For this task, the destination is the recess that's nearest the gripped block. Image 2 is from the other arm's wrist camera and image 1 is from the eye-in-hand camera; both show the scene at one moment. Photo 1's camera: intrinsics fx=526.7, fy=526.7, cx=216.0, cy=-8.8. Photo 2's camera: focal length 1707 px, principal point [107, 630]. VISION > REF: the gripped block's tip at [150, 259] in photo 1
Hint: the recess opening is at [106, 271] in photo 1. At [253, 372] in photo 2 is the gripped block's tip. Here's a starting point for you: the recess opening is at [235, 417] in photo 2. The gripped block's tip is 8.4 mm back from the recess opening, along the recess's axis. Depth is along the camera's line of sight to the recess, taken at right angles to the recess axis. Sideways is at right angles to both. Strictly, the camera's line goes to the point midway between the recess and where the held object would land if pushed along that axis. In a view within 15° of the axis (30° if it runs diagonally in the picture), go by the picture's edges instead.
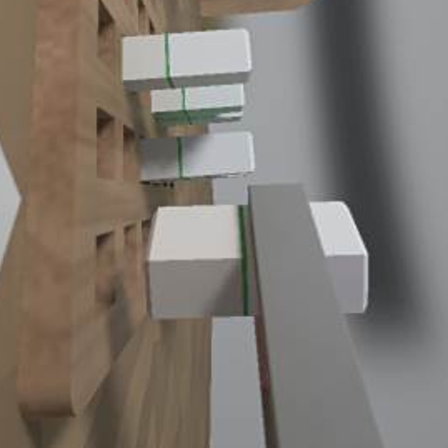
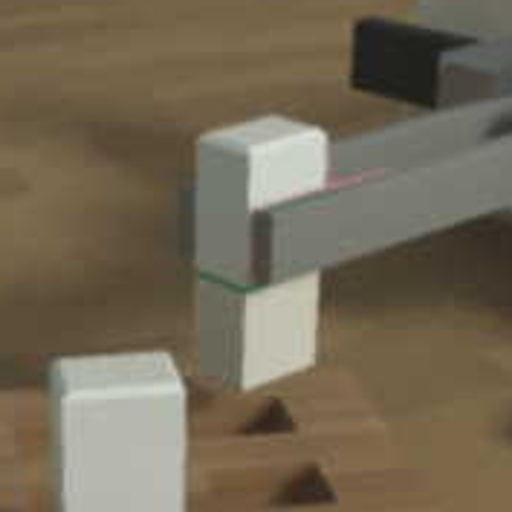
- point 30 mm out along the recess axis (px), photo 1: [271, 258]
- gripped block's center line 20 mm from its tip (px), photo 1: [262, 256]
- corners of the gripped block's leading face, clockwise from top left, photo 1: [153, 214], [156, 256], [147, 310], [144, 262]
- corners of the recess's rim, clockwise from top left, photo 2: [173, 404], [278, 395], [298, 432], [190, 441]
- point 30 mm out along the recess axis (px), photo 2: [242, 234]
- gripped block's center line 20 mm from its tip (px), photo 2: [258, 245]
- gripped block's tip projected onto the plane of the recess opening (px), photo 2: [251, 421]
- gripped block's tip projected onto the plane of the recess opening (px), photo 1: [103, 263]
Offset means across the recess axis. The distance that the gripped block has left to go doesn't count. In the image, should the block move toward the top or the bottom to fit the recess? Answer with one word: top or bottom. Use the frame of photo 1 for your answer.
bottom
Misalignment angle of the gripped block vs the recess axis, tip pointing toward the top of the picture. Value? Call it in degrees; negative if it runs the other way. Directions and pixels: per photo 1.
+2
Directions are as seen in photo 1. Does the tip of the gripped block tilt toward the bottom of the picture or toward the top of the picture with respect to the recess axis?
up
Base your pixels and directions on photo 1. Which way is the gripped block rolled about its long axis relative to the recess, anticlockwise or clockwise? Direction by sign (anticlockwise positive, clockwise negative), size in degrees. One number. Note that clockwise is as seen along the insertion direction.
+31
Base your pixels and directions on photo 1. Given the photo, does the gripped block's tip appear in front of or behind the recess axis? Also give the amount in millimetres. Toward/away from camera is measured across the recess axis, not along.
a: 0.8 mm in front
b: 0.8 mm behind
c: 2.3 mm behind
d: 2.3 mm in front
d
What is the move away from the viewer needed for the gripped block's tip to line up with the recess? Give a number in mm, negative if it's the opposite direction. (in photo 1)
+2.3
